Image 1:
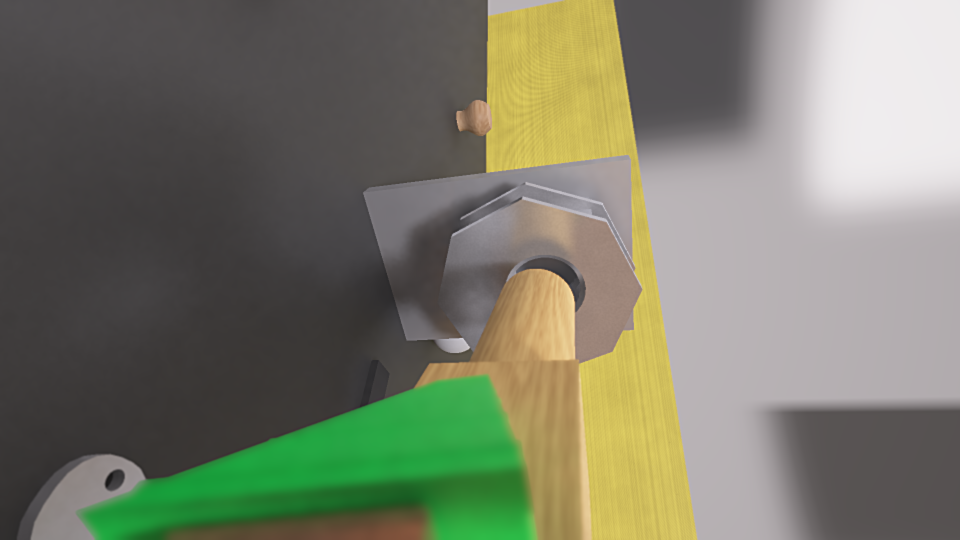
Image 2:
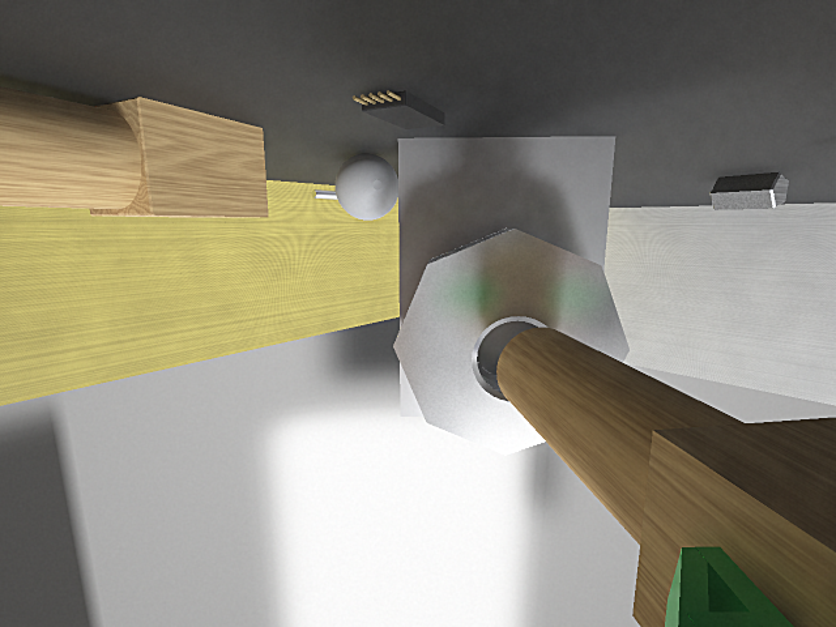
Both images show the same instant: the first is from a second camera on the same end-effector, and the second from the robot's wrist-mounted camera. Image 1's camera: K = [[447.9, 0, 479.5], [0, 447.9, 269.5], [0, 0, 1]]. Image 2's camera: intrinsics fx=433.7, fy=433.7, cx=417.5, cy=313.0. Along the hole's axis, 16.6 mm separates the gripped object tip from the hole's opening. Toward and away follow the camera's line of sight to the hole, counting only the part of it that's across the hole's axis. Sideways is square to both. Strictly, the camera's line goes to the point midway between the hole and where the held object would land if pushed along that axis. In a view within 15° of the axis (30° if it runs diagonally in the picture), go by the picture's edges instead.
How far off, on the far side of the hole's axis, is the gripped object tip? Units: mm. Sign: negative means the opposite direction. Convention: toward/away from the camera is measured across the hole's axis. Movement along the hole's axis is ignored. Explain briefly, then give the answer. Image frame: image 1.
Image 1: tip at (536, 304), hole at (545, 290)
Image 2: tip at (538, 369), hole at (516, 360)
Let g be the gap along the axis, d the offset away from image 1's camera, and s the offset to the right in image 1
s ≈ -3.0 mm
In image 1 it looks 5.4 mm out along the axis: 0.51 g + 0.86 d + 0.01 s = 5.4
In image 2 it looks 5.6 mm out along the axis: 0.34 g - 0.59 d + 0.73 s = 5.6
Solving: g = 16.7 mm, d = -3.6 mm
=> -3.6

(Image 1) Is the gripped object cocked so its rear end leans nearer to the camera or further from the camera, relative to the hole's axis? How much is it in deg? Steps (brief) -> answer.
If it were straight, the gripped object would be seen about 32° from end-on
It's seen about 21° from end-on
Its rear end leans 32 - 21 = 11° nearer to the camera, so its tip points further from the camera
=> 11° nearer
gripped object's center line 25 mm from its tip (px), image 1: (530, 332)
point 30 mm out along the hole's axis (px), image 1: (542, 334)
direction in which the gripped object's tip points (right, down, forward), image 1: [0.20, -0.29, 0.94]
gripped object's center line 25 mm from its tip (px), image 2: (577, 398)
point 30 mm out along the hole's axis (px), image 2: (534, 391)
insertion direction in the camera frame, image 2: [0.05, -0.20, 0.98]
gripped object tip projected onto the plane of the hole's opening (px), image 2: (528, 353)
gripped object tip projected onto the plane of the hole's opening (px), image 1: (538, 282)
